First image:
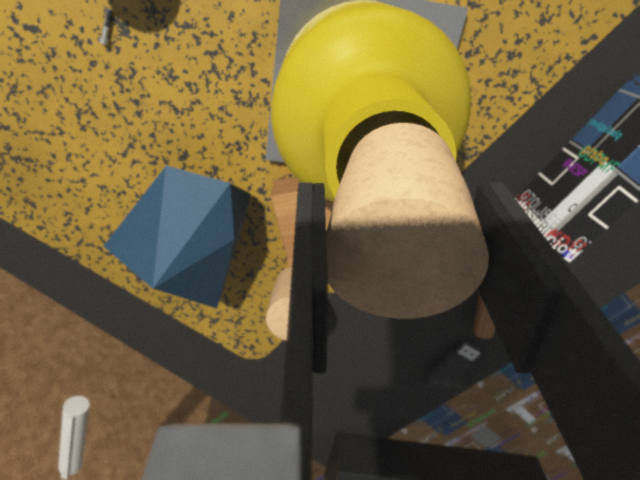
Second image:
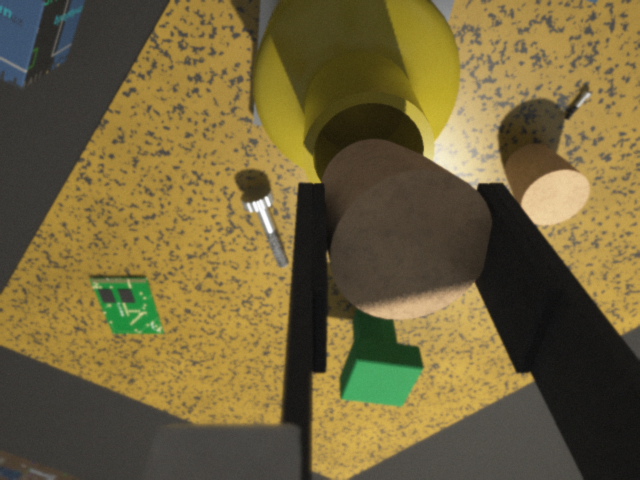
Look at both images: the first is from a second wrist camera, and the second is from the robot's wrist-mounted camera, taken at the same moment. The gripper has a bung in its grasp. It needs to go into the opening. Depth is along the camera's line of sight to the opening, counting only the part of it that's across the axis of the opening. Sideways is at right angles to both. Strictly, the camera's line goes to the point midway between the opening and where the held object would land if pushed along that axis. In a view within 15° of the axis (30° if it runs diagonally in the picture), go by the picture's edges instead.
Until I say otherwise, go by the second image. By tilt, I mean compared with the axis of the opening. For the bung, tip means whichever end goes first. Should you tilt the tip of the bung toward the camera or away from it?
toward

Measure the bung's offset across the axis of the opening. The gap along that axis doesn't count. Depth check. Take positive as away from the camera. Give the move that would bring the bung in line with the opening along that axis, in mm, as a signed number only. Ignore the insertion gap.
-3.1

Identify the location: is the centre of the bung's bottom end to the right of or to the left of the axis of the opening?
left

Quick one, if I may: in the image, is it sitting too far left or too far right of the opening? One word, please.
left
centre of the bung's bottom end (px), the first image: [400, 170]
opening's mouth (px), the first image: [390, 165]
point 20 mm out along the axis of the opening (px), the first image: [402, 193]
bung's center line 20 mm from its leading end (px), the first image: [400, 216]
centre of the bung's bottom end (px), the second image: [369, 189]
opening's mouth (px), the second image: [368, 156]
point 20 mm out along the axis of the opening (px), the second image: [375, 193]
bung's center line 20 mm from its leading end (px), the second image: [390, 218]
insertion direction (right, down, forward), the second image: [0.00, -0.61, 0.79]
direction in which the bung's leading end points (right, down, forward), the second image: [-0.13, -0.44, 0.89]
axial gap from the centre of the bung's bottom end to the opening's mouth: 12.5 mm
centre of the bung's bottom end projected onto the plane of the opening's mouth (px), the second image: [366, 166]
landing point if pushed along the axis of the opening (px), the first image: [392, 155]
